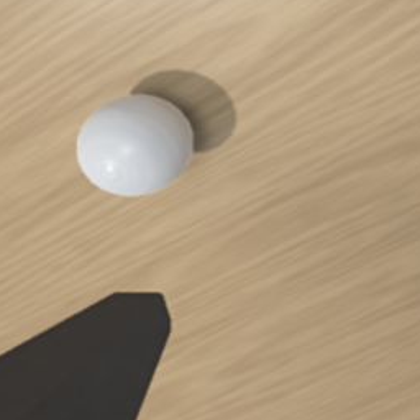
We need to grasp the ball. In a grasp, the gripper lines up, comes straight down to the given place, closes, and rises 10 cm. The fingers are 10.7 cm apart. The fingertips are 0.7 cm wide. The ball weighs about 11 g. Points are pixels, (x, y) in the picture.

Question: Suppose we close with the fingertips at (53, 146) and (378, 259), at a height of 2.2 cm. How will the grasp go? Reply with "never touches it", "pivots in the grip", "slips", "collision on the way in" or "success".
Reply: slips
